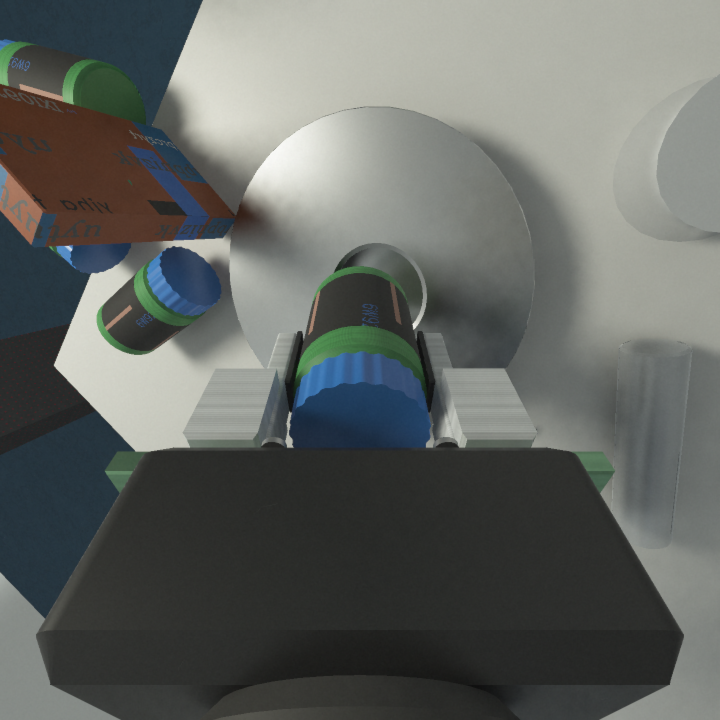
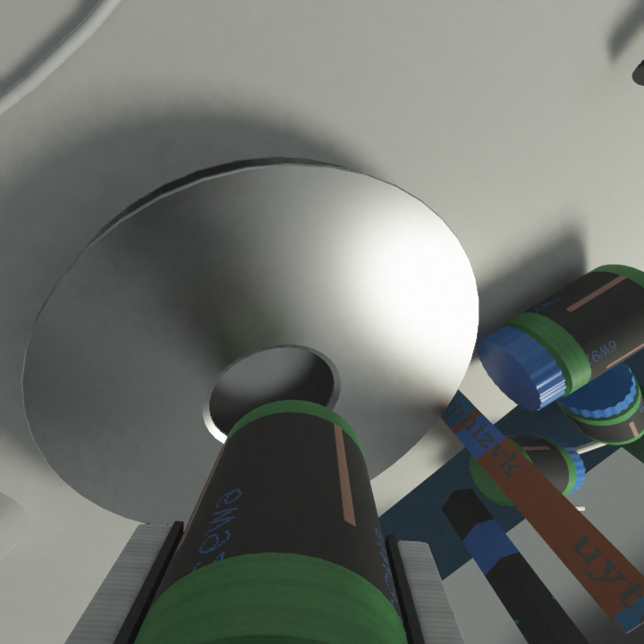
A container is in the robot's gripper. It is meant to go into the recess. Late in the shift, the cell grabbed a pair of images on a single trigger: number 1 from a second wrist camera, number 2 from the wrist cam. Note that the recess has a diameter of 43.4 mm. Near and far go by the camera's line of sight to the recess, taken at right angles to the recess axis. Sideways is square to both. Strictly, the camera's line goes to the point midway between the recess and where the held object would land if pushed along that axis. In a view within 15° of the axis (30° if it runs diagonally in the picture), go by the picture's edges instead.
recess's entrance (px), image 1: (376, 295)
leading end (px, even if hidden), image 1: (359, 309)
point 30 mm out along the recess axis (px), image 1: (353, 308)
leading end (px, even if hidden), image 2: (293, 460)
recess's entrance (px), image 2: (276, 402)
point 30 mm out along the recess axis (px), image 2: (300, 480)
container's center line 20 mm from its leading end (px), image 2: (287, 519)
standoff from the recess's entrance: 24.3 mm
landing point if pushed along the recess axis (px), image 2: (274, 399)
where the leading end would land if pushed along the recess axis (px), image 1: (377, 298)
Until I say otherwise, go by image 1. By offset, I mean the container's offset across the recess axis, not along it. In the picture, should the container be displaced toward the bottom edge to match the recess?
No
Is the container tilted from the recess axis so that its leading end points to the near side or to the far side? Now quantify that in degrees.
far side, 8°
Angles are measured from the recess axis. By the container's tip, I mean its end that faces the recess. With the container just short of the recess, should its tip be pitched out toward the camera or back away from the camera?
Out toward the camera
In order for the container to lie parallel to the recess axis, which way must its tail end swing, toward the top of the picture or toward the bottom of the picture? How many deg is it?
up, 24°
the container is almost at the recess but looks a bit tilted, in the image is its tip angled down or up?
its tip is angled up.
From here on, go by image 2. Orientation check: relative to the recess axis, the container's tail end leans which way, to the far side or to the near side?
near side
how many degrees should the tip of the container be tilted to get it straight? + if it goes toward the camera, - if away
+21°
